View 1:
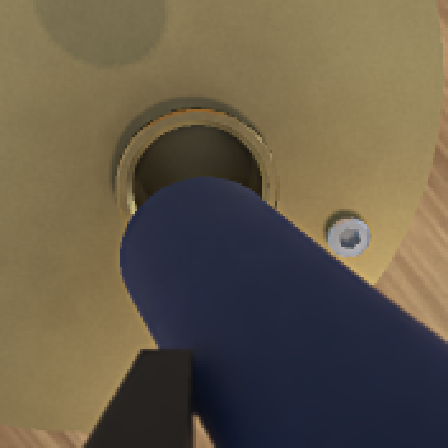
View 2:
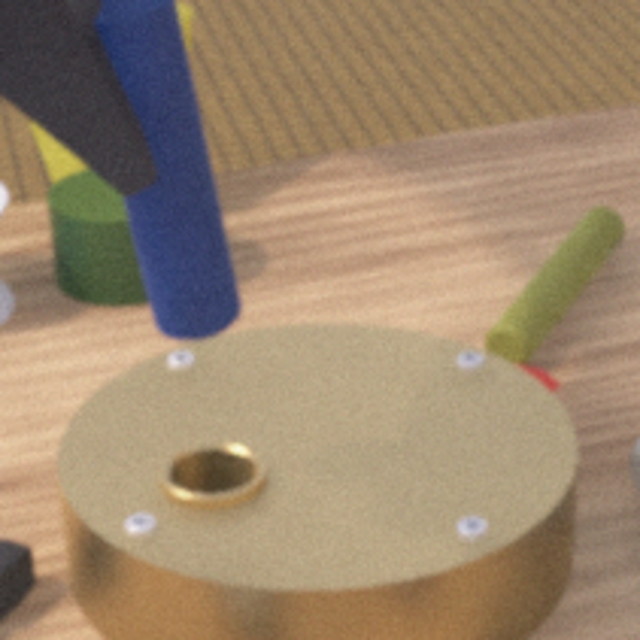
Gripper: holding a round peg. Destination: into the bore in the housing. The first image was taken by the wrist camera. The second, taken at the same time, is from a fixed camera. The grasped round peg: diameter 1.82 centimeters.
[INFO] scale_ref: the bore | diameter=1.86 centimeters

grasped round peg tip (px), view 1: (202, 255)
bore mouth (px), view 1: (197, 188)
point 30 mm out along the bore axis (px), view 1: (203, 231)
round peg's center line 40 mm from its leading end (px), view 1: (327, 399)
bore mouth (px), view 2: (213, 468)
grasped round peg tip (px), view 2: (198, 313)
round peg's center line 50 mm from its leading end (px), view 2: (148, 103)
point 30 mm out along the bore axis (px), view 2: (205, 343)
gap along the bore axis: 36.5 mm
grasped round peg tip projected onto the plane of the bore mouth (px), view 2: (207, 466)
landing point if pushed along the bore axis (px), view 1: (195, 197)
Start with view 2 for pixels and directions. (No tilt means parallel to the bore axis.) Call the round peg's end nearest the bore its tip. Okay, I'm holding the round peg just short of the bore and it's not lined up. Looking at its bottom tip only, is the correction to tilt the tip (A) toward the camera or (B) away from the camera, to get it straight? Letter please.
A
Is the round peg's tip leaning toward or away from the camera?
It's leaning away from the camera.
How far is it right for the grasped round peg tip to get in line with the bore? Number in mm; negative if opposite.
1.2
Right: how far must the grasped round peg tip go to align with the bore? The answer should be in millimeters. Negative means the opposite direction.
1.2
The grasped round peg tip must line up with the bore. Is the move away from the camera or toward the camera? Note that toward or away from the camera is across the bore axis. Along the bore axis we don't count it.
toward
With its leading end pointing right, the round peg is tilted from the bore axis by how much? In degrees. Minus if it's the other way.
7.7
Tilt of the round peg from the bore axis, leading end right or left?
right
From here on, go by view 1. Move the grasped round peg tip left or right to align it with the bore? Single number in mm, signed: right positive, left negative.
0.3
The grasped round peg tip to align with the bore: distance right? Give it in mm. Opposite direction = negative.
0.3
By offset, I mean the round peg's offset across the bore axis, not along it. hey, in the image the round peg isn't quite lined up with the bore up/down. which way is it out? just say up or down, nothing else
down
